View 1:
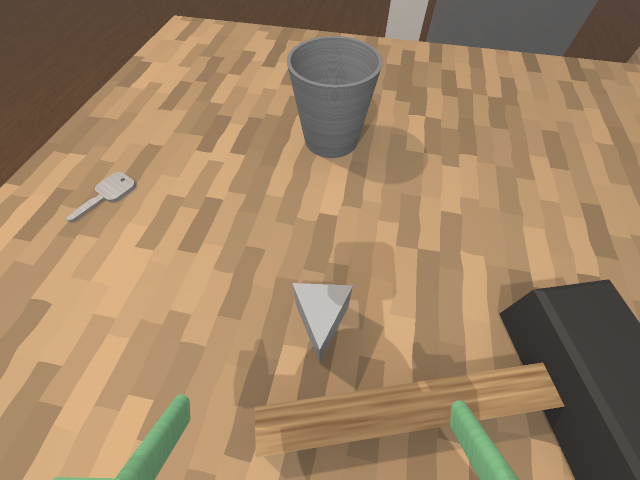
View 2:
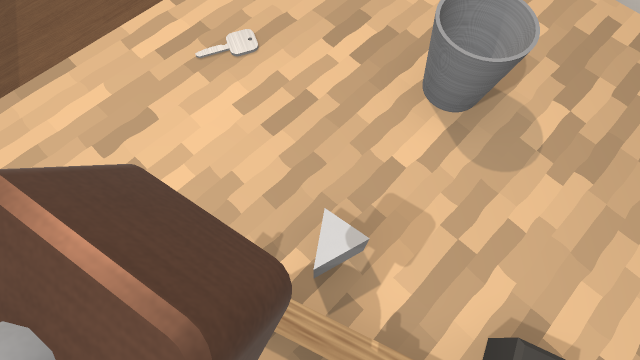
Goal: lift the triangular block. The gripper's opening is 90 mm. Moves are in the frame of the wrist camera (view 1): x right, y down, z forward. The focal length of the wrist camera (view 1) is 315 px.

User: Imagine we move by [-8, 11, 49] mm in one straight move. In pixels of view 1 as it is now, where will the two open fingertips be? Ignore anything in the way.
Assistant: [214, 378] and [393, 381]

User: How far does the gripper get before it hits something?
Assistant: All the way

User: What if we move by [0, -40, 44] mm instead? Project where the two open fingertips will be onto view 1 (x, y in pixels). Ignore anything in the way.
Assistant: [228, 278] and [412, 281]

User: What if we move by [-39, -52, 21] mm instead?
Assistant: [118, 255] and [334, 259]
